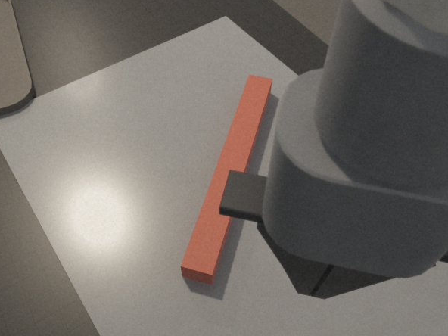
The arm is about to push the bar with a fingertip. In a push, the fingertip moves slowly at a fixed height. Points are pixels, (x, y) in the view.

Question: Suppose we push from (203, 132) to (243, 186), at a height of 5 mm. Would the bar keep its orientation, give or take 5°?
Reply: Yes.
